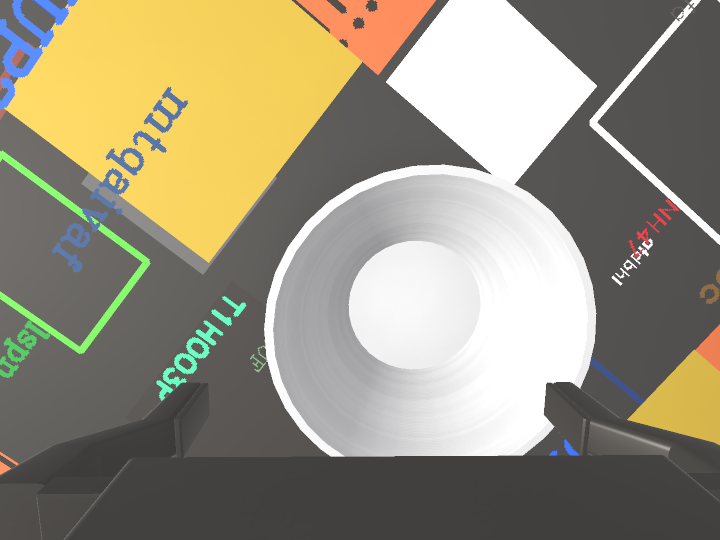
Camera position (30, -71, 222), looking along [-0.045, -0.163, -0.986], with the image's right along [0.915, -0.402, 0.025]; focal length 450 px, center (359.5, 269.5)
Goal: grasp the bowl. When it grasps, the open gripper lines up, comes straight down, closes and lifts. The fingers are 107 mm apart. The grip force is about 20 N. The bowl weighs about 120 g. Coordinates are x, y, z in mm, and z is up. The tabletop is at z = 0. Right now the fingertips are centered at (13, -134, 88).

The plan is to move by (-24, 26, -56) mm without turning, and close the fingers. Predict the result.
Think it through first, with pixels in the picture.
Open fingertips: (171, 310) and (418, 311)
Their height above the table: 32 mm
Way in: clear.
The fingers overlap it by 18 mm from their tips.
Width at the pads: 16 mm
Once gripped, the pads press on it about 15° from head-on.
Weight: about 120 g
Center of mass: (420, 316), 59 mm horizontally from the middle of where it's gripped
That's more twist than the pads can resist.
Answer: It swings in the fingers, since they grip too far from its center of mass.
